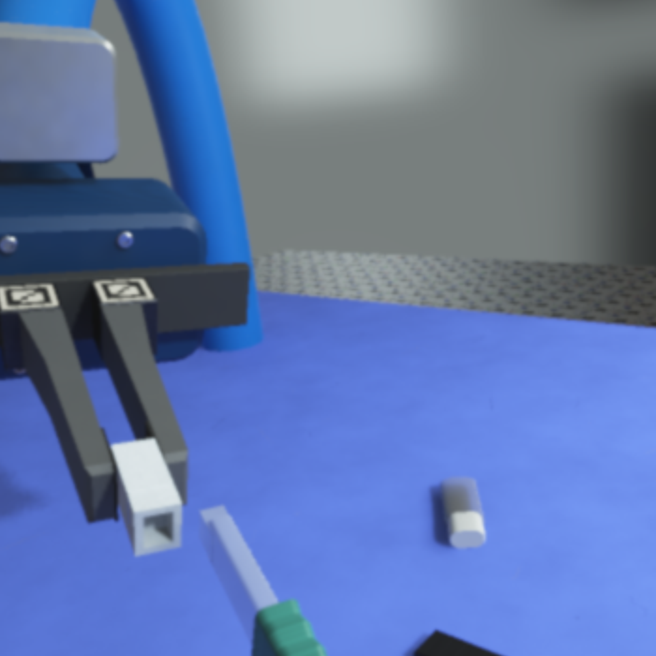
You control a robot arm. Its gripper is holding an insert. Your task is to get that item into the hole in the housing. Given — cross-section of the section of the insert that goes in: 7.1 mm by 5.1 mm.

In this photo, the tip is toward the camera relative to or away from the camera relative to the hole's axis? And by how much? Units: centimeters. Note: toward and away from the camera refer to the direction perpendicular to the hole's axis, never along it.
away, 0.32 cm
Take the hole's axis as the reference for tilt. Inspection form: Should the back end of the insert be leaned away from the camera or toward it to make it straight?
The back end should be leaned 2.7° toward the camera.
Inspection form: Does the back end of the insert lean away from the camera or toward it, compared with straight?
The back end leans 2.7° away from the camera.
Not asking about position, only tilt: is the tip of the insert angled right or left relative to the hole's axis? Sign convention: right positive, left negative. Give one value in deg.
-2.3
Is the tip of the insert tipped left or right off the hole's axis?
left
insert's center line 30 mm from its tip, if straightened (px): [260, 628]
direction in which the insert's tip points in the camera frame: [-0.46, -0.51, 0.73]
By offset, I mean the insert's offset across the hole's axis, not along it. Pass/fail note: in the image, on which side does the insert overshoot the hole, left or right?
Right
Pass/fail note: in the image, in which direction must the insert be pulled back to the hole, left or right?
Left
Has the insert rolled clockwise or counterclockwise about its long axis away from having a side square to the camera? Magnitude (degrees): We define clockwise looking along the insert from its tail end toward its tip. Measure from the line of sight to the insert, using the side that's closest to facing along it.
clockwise, 21.6°
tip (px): [210, 520]
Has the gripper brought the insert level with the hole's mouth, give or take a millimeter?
yes
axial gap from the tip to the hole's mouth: 0.04 cm
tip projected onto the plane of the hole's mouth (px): [209, 519]
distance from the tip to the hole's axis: 1.07 cm
